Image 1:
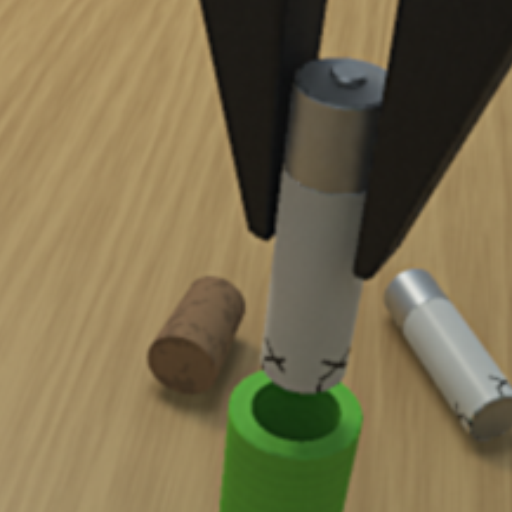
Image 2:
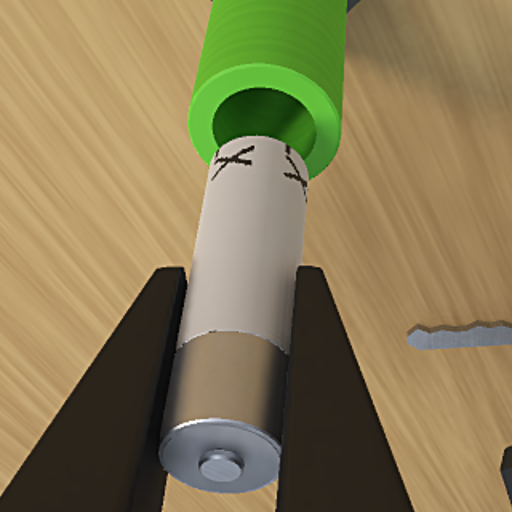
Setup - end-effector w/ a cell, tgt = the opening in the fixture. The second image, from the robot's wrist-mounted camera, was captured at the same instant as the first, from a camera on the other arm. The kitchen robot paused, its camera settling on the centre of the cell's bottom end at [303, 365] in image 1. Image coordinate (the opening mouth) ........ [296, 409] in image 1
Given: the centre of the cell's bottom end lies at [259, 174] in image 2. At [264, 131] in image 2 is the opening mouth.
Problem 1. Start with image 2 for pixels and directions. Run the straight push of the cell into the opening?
Yes. It's lined up and straight, so guide it straight in.
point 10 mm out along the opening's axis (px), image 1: [303, 365]
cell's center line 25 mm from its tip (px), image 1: [323, 238]
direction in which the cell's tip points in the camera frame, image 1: [-0.07, 0.69, 0.72]
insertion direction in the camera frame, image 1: [-0.07, 0.69, 0.72]
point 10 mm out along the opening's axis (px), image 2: [259, 173]
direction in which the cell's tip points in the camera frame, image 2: [0.00, -0.73, 0.68]
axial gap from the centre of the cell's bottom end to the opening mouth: 10.1 mm
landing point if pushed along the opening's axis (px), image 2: [264, 131]
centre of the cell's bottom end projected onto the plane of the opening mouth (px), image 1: [296, 409]
